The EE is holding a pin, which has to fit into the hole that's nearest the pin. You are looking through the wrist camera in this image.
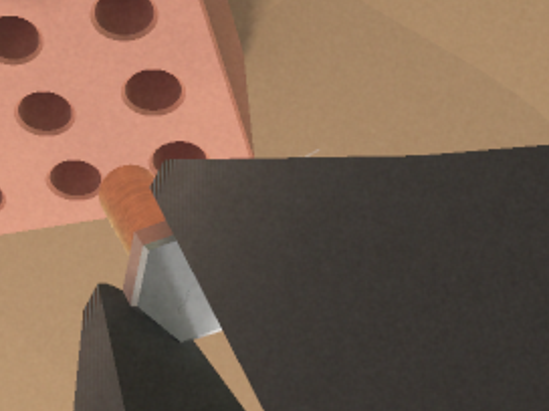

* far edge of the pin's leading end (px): (133, 224)
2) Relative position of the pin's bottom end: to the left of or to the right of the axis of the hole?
left
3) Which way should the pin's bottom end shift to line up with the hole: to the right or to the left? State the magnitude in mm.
right, 3 mm
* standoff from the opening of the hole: 24 mm
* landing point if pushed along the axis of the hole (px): (131, 72)
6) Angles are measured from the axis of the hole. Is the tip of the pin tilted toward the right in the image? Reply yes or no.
no
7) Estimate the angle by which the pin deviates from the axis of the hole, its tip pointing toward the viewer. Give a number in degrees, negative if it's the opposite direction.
-32
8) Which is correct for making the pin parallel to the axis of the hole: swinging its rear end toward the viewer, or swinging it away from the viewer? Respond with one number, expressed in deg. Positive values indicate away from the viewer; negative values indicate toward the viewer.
32
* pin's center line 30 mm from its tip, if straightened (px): (127, 400)
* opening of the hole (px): (153, 92)
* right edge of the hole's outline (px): (181, 93)
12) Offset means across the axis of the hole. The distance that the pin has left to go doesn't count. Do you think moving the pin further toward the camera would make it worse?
Yes
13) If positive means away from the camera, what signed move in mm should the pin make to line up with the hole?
+4 mm
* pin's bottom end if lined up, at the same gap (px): (154, 215)
